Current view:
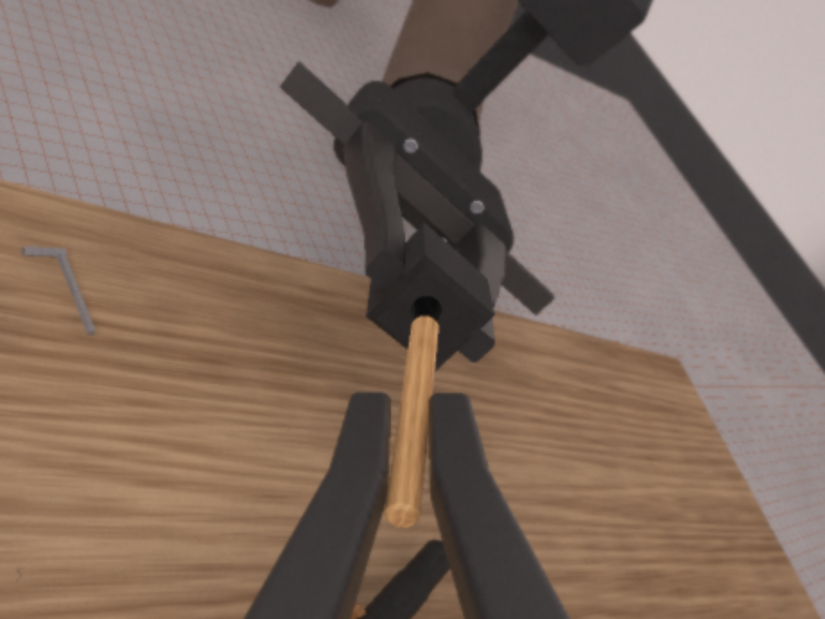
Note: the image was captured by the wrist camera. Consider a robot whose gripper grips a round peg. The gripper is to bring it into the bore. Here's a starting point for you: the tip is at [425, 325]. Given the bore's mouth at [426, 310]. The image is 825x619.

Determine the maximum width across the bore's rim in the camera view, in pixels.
31
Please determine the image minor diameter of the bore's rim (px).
28
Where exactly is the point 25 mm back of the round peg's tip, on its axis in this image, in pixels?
[416, 396]
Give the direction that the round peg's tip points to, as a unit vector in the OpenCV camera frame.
[0.10, -0.65, 0.75]
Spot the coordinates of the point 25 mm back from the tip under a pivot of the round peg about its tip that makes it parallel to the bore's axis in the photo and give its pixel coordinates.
[426, 382]
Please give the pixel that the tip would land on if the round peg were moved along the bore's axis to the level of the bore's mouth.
[424, 278]
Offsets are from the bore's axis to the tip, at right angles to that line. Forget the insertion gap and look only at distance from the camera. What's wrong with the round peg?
Too close to the camera.
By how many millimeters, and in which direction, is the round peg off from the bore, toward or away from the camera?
8.9 mm toward the camera
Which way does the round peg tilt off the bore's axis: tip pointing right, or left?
Right
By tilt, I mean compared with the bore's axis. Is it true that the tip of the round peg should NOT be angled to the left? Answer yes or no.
no
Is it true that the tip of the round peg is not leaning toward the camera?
No
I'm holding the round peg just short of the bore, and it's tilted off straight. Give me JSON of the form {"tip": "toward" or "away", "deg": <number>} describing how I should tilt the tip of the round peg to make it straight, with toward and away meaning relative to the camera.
{"tip": "away", "deg": 8}
